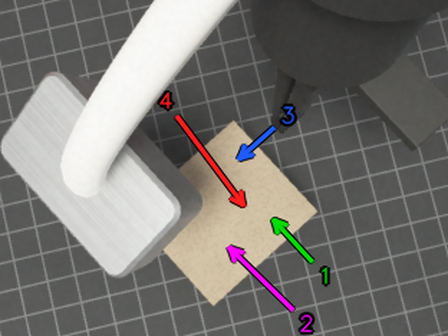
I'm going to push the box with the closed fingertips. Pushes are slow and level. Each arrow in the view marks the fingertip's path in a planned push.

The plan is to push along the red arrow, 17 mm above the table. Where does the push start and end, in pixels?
From [177, 117] to [243, 204]

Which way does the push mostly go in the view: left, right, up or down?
down

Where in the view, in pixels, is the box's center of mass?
[223, 216]

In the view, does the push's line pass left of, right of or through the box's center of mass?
Right of it

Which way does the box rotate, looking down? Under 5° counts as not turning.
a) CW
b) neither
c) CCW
a
